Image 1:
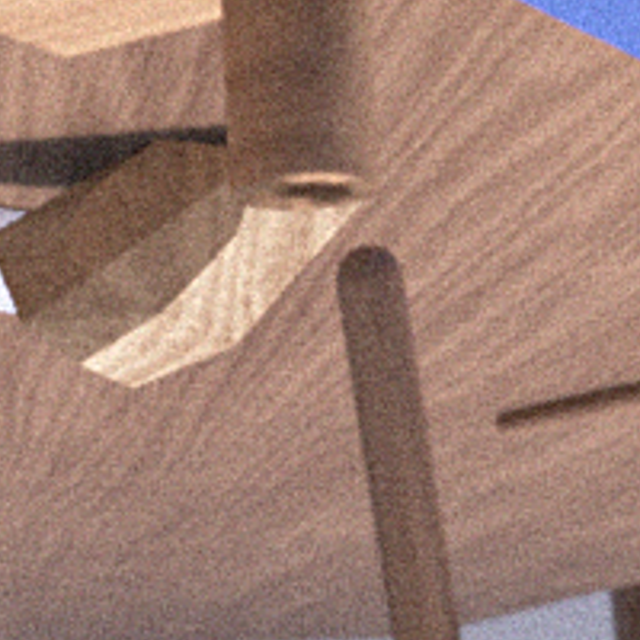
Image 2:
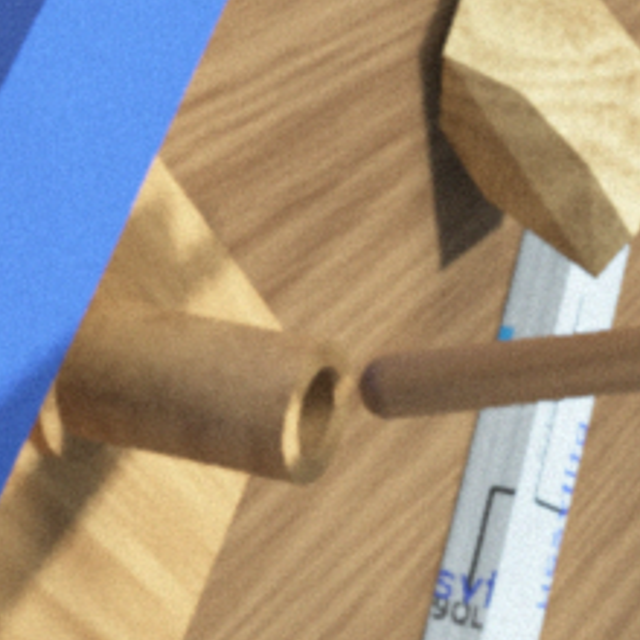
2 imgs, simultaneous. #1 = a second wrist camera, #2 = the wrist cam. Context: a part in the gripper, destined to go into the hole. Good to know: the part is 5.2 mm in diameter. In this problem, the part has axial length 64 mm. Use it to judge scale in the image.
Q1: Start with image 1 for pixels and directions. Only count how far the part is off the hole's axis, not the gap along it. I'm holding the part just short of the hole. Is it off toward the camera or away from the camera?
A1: It's off toward the camera.

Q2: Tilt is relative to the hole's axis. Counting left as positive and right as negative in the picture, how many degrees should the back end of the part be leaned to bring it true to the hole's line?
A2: 5.6°

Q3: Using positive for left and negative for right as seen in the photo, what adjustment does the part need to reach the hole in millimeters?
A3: +4 mm

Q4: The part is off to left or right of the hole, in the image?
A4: Right

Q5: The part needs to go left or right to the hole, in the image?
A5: Left

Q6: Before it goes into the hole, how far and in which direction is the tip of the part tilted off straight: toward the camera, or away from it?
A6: 20.5° toward the camera

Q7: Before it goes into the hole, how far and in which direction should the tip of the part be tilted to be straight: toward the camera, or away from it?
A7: 20.5° away from the camera

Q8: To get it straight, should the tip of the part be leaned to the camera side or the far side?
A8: Lean it 20.5° to the far side.
